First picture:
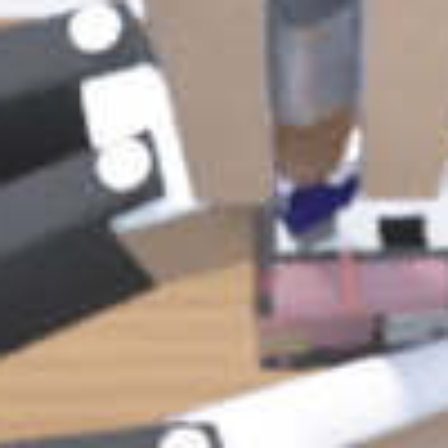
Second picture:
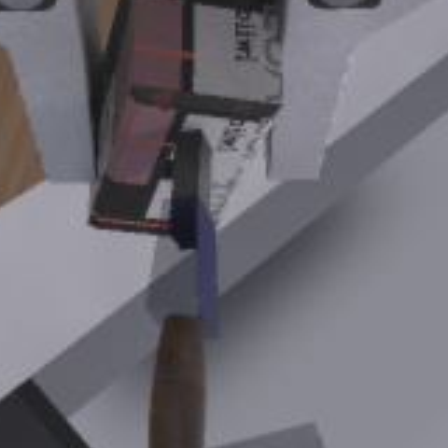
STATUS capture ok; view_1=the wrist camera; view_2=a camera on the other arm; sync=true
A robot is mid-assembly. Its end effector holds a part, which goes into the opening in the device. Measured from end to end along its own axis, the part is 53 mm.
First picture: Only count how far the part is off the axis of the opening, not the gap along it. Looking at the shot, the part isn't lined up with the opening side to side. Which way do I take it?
Right
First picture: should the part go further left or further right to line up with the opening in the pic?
further right
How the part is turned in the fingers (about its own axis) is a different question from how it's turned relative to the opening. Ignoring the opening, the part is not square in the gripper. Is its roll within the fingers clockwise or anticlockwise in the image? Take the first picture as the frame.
Anticlockwise
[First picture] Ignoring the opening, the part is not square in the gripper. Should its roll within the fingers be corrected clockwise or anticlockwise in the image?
Clockwise
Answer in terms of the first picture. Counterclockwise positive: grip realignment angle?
-28.4°
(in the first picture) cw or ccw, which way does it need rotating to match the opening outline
cw
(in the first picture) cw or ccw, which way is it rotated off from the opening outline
ccw
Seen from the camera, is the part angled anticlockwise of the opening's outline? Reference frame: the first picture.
Yes
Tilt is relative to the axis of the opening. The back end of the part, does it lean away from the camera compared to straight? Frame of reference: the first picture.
No
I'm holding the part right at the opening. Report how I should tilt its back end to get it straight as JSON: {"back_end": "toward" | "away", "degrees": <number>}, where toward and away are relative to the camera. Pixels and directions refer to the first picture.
{"back_end": "away", "degrees": 2.1}
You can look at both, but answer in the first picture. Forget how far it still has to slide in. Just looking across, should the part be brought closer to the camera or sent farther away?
farther away
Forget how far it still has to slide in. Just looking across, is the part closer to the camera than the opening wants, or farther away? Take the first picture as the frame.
closer
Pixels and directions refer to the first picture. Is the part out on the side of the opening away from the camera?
No
